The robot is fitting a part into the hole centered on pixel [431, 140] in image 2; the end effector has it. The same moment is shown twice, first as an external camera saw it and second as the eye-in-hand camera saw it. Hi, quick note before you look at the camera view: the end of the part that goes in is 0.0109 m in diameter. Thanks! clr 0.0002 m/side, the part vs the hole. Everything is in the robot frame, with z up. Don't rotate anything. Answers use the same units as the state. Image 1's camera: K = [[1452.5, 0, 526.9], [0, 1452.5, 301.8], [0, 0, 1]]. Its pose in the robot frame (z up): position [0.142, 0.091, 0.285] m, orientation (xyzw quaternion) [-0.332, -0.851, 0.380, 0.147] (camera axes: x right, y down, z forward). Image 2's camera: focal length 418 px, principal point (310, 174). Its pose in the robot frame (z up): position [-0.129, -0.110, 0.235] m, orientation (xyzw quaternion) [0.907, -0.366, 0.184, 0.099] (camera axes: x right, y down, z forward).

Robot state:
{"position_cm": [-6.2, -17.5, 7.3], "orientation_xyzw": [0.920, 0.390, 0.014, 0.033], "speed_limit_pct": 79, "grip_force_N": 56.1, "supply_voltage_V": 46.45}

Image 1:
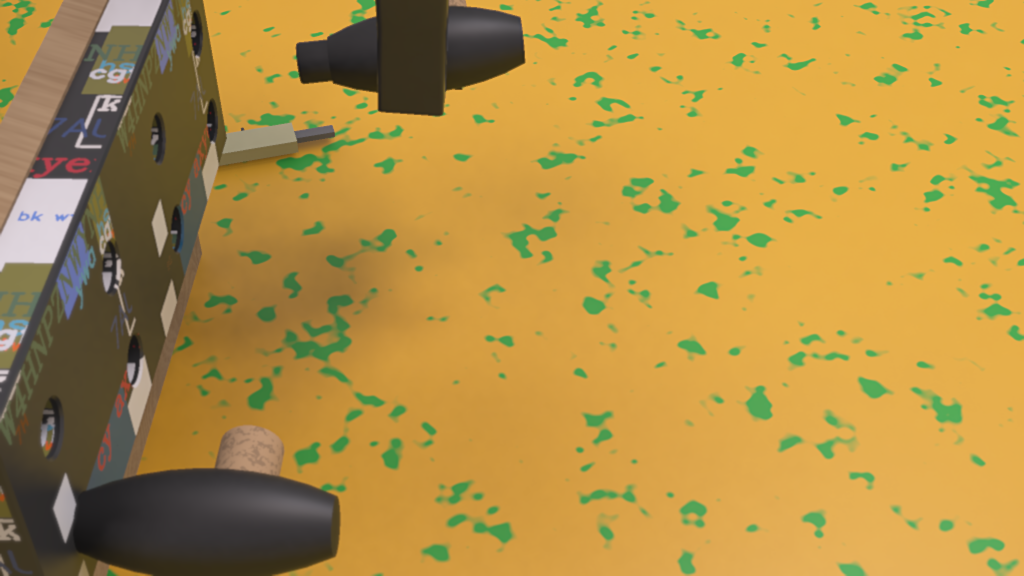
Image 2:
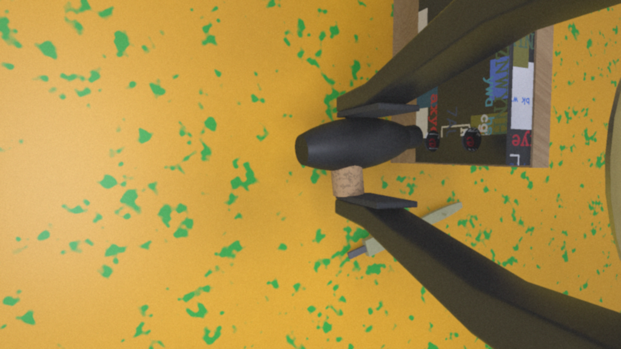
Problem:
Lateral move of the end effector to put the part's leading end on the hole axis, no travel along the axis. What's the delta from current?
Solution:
[-0.1, -0.1, -1.9]
